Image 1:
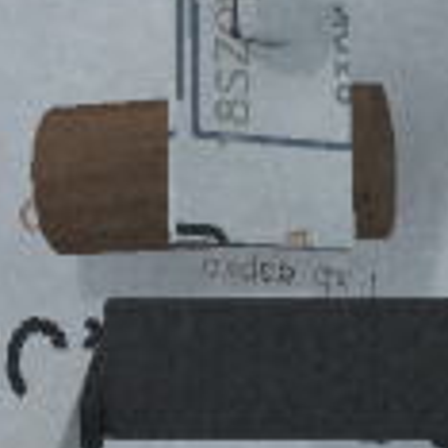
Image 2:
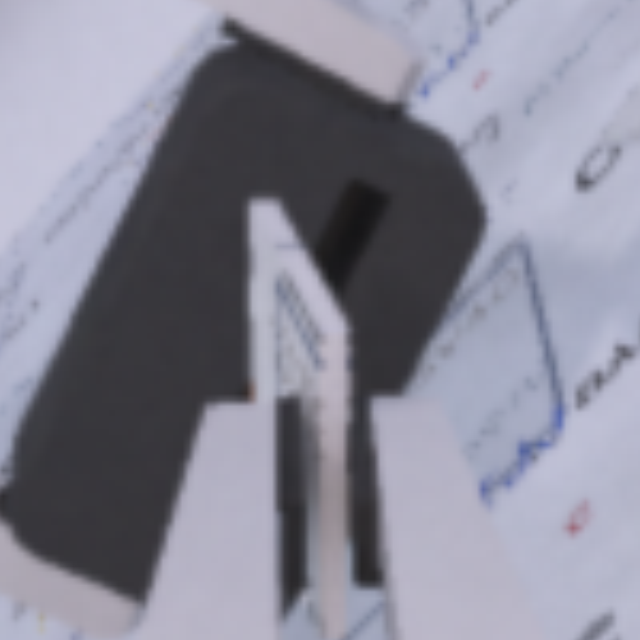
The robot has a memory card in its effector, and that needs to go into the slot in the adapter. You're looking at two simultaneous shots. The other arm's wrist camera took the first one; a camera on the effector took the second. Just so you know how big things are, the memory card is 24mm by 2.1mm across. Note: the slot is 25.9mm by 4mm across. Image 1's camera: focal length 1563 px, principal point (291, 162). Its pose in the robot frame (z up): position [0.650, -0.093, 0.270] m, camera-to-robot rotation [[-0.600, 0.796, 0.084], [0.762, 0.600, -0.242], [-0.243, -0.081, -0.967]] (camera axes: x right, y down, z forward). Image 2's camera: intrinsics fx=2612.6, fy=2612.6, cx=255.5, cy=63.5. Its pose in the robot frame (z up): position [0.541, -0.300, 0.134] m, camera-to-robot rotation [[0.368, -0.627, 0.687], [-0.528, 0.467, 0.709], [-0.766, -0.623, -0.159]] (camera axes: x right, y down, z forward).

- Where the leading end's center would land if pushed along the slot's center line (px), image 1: (263, 298)

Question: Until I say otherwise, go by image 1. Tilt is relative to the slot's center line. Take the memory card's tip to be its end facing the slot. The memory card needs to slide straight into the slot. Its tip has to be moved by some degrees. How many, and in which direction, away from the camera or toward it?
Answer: 6.3 degrees, away from the camera.

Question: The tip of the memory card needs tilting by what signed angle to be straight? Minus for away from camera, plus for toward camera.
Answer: -6.3°
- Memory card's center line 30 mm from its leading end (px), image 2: (328, 477)
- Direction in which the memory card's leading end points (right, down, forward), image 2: [-0.15, -0.23, 0.96]
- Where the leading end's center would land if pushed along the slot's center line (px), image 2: (259, 315)
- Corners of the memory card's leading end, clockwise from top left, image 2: (250, 201), (275, 200), (276, 471), (251, 473)

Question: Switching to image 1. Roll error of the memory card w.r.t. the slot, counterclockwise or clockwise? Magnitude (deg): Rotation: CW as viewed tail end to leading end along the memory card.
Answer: Counterclockwise, 26.3 deg
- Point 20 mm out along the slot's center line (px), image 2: (321, 395)

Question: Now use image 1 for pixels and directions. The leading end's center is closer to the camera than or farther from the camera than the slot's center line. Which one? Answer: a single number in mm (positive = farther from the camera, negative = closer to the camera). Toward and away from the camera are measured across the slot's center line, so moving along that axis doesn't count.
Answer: -3.7

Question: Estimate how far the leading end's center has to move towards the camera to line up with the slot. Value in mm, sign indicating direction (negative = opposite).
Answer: -3.7
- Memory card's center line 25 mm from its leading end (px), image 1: (260, 47)
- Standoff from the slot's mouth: 6.2 mm
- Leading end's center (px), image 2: (263, 338)
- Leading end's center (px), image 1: (264, 246)
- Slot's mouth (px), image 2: (305, 318)
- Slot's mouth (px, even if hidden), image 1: (252, 298)
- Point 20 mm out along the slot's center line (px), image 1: (252, 136)

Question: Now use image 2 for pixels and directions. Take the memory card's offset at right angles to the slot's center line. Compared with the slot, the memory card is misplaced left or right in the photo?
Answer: Left

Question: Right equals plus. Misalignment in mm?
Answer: -3.8 mm

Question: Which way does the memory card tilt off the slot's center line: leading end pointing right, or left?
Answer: Left

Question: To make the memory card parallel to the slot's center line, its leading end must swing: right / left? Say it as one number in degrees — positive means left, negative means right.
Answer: -5.8

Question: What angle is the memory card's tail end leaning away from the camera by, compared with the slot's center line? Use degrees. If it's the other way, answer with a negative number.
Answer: 2.8

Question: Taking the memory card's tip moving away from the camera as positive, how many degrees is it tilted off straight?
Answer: -2.8°
